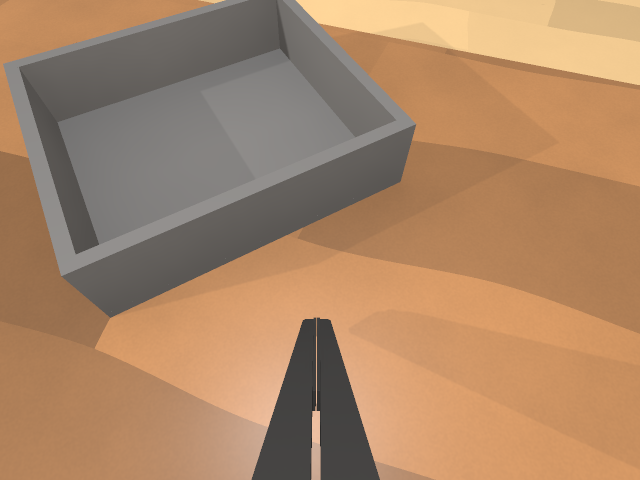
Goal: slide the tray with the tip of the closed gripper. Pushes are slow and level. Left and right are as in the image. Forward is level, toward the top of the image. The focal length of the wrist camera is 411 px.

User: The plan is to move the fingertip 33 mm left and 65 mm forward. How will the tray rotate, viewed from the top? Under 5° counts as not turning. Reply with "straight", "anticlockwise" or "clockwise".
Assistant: straight

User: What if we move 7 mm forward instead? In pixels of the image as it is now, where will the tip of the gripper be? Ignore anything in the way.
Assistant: [316, 301]
